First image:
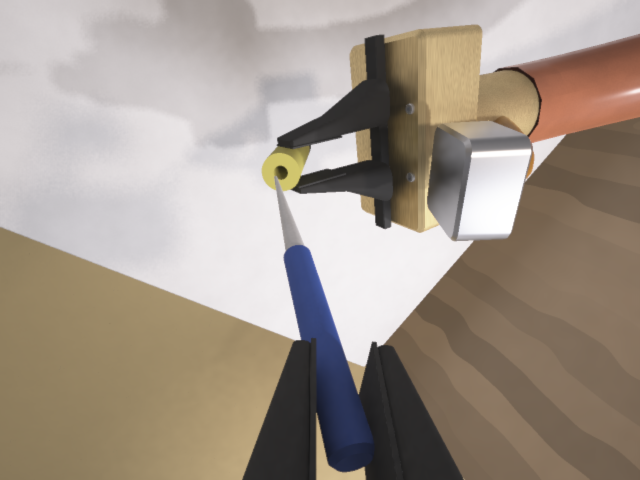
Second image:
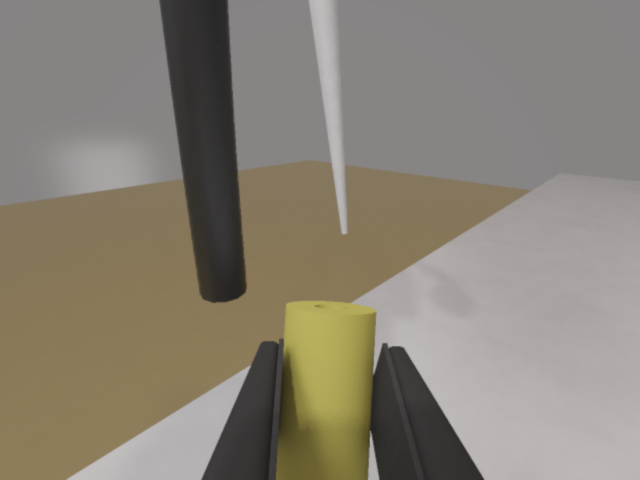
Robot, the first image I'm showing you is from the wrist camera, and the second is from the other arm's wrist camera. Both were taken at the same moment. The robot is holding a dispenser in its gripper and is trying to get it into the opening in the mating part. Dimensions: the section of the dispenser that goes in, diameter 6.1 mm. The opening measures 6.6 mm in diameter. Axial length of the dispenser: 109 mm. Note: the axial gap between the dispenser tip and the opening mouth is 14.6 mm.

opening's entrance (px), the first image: (280, 172)
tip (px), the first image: (275, 177)
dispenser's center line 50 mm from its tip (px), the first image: (294, 246)
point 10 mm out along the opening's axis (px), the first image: (277, 178)
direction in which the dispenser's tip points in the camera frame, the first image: [-0.21, -0.56, 0.80]
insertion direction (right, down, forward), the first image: [0.06, -0.44, 0.90]
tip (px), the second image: (344, 233)
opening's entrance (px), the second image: (331, 306)
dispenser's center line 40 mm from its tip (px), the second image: (323, 7)
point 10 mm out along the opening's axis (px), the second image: (333, 256)
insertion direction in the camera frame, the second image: [-0.06, 1.00, -0.05]
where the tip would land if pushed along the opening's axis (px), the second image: (340, 307)
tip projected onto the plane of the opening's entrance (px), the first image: (281, 168)

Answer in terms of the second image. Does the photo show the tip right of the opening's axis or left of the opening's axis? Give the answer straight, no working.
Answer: right

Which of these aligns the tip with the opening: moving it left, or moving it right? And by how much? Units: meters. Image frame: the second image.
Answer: left, 0.0019 m

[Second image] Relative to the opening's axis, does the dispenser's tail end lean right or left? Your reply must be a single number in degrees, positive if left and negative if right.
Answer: 8

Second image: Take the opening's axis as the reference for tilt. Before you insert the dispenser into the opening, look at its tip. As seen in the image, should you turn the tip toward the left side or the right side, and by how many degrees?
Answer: The left side, 8 degrees

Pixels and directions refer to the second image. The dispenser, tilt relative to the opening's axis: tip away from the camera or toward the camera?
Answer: away

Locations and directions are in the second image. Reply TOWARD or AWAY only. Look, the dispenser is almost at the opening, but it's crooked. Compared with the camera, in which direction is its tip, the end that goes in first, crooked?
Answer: AWAY

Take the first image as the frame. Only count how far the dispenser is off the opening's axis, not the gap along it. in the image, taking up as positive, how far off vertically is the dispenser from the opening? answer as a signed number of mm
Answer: +1.9 mm

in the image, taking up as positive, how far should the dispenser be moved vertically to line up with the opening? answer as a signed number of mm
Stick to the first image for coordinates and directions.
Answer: -1.9 mm
